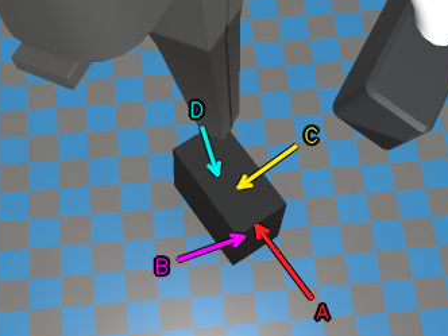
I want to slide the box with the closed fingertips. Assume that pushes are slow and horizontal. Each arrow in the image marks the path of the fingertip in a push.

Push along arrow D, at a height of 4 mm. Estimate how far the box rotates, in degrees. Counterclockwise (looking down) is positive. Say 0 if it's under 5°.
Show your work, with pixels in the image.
The push goes from [202, 128] to [217, 174].
In the image, it goes mostly down.
The center of mass is at [227, 194]. Projected to the push's height, it's at [225, 208].
The push's line passes through the center of mass.
Pushing down, through the center of mass, slides it with almost no turn.
Answer: 0
